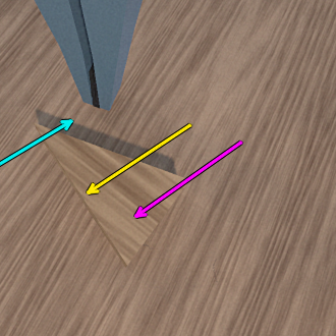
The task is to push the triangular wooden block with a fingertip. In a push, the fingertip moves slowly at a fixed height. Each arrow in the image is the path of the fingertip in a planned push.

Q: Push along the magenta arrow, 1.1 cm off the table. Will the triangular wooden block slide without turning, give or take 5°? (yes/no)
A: no
